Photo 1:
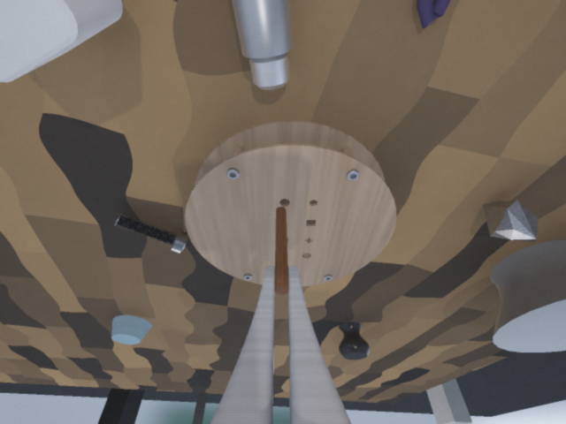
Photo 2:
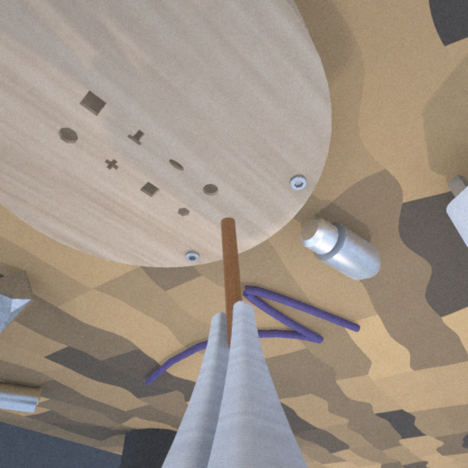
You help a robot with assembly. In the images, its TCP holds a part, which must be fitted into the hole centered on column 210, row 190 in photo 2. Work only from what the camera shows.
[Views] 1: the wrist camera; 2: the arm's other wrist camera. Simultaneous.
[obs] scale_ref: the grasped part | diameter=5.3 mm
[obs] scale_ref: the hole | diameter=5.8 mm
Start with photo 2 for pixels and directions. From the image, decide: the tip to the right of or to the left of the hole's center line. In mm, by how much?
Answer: 6.8 mm right
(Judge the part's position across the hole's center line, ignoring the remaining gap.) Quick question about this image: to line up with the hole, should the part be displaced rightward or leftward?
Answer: It should be displaced leftward.
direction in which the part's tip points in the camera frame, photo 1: [-0.01, -0.64, 0.77]
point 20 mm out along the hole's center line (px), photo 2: (208, 227)
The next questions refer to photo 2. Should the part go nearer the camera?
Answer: Yes
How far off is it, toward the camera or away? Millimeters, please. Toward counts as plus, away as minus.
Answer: -3.5 mm
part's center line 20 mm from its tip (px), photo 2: (231, 267)
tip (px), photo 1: (281, 210)
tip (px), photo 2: (227, 222)
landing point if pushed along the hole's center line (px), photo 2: (227, 197)
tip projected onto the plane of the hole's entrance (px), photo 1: (281, 192)
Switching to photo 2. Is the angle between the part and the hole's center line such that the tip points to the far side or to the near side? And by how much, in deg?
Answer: 4 degrees to the near side
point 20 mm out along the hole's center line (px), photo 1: (284, 229)
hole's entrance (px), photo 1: (284, 202)
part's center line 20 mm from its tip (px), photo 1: (281, 238)
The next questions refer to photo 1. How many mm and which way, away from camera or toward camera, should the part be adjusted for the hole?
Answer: 7.3 mm away from the camera.
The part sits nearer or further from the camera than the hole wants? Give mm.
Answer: Nearer, 7.3 mm.
